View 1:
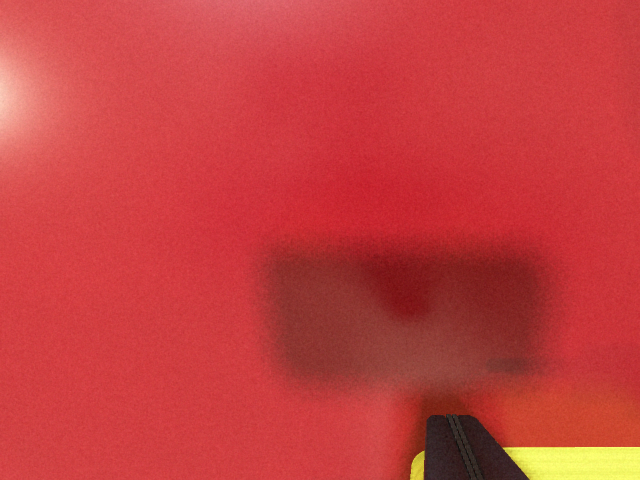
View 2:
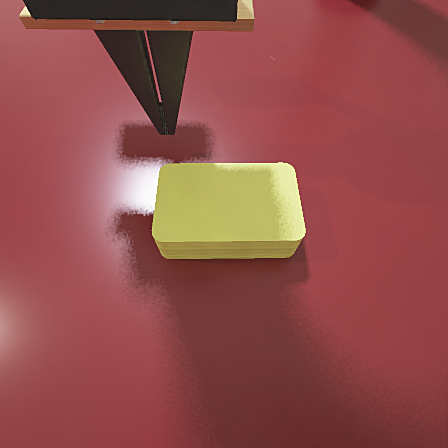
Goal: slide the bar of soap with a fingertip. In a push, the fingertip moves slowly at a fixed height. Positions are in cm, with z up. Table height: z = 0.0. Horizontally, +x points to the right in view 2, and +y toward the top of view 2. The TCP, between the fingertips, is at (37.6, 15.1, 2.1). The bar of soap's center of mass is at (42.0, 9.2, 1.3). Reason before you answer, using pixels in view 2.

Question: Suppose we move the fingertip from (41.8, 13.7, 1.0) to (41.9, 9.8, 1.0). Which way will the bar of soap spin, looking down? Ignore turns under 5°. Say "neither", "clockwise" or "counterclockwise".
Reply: Center of mass: (227, 210)
Path: (225, 159) to (226, 204)
Looking along the push, its line passes 0.1 cm right of the center of mass.
That leaves almost no lever to turn it.
Answer: neither
